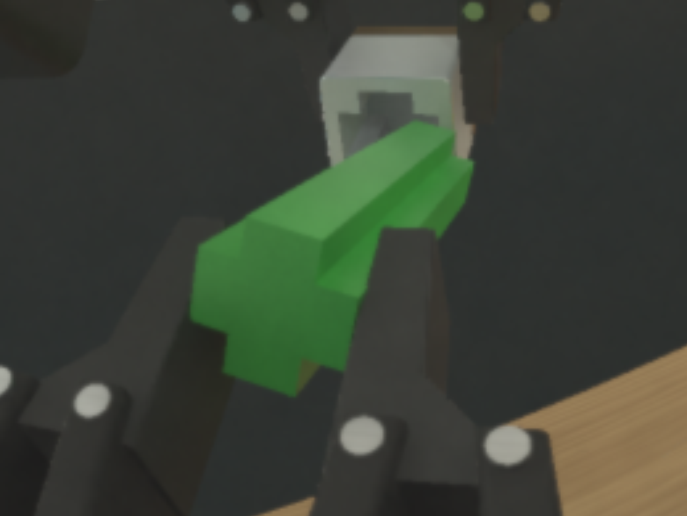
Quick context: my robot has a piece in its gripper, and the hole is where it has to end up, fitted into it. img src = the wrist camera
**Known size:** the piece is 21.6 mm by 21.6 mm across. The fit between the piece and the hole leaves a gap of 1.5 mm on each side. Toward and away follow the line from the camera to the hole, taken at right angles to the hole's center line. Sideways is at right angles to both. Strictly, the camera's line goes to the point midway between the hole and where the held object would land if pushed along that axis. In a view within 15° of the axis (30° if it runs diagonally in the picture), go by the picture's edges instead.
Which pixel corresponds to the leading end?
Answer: (425, 169)
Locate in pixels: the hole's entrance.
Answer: (389, 138)
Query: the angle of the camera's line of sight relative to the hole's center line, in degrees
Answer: 32°
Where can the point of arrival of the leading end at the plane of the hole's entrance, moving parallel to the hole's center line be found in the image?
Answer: (429, 157)
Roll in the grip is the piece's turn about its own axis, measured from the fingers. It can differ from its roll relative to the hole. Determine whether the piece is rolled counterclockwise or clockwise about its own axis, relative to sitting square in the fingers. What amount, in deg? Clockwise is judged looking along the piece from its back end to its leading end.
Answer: clockwise, 14°
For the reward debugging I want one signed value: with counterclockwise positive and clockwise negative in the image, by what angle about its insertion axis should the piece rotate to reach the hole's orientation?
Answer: 14°
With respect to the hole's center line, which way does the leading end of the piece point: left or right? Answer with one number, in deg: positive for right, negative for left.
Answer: 8
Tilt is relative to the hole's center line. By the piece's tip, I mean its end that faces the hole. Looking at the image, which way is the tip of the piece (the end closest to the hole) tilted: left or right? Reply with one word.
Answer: right
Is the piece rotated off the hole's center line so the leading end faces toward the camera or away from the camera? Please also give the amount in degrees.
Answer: away, 19°
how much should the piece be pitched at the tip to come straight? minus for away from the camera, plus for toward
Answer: +19°
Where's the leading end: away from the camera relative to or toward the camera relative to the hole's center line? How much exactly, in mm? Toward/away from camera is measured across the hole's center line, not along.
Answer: away, 0.9 mm
